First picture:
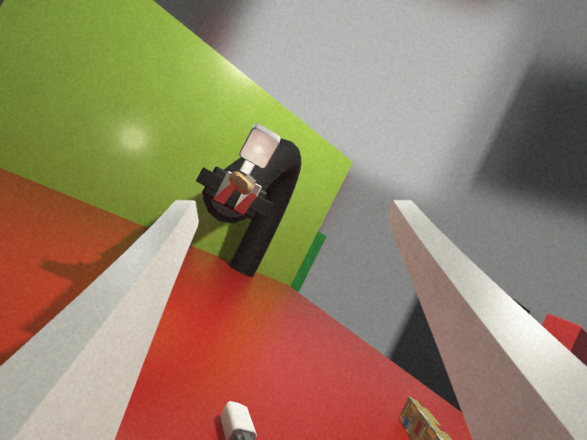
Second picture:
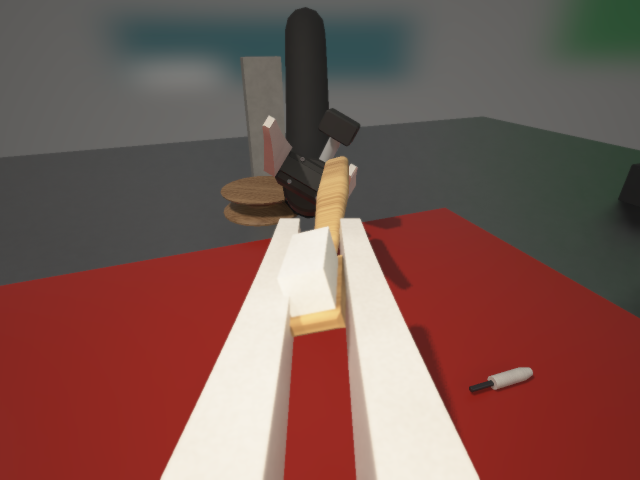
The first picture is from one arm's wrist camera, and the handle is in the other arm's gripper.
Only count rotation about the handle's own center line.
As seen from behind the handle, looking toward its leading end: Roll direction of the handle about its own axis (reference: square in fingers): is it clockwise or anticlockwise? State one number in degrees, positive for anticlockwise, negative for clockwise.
16

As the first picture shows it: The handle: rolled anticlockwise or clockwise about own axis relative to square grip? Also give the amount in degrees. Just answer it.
16° clockwise
